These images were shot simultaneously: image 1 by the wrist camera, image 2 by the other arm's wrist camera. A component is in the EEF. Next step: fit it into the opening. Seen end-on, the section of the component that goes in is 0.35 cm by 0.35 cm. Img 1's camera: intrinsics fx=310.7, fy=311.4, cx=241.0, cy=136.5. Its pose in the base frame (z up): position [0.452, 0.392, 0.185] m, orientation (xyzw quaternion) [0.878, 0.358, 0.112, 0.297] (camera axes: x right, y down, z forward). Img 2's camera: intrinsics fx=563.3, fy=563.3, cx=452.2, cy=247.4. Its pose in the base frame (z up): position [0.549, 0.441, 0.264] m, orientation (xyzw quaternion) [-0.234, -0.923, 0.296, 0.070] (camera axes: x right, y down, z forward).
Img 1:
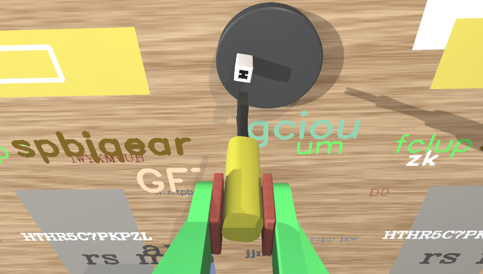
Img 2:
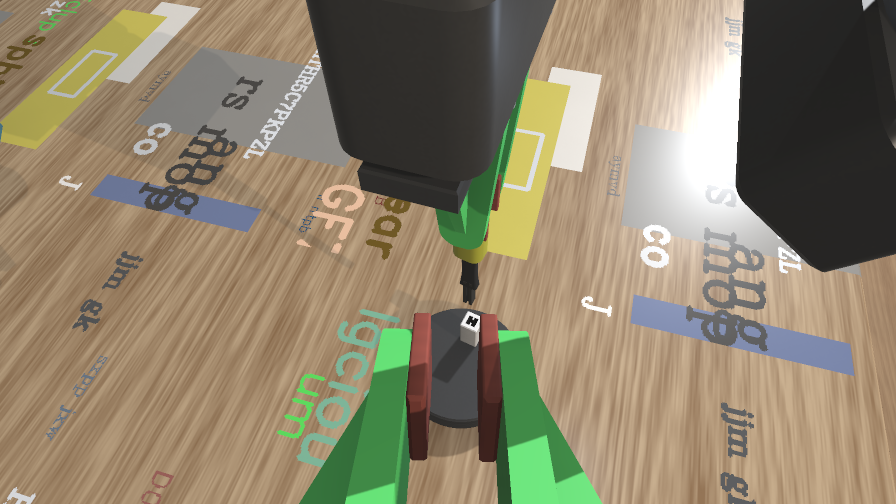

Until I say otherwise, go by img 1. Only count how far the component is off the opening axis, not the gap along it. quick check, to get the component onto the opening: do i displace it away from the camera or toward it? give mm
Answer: toward the camera, 1.5 mm
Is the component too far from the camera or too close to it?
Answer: Too far from the camera, by 1.5 mm.
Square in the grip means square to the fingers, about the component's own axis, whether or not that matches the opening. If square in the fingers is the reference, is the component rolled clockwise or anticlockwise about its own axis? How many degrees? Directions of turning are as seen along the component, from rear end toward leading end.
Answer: Unclear from this view: probably between 22° clockwise and 7° anticlockwise. A closer look or another angle would help.
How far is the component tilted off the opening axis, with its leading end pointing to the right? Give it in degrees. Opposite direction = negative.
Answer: -1
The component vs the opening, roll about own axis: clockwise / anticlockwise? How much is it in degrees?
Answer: Can't tell exactly from this view: somewhere between 20° clockwise and 10° anticlockwise. I'd look again from closer, or from another side.
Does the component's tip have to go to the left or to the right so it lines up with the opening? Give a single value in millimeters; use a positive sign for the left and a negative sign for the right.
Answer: -0.2
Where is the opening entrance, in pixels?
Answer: [243, 74]
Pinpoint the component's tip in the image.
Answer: [242, 95]
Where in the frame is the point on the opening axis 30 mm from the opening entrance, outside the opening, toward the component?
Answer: [242, 111]
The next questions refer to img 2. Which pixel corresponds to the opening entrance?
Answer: [472, 321]
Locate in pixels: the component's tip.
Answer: [469, 300]
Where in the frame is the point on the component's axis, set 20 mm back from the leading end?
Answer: [469, 272]
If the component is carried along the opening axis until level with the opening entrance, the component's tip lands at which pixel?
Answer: [468, 319]
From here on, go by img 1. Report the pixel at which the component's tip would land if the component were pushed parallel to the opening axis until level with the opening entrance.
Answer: [242, 77]
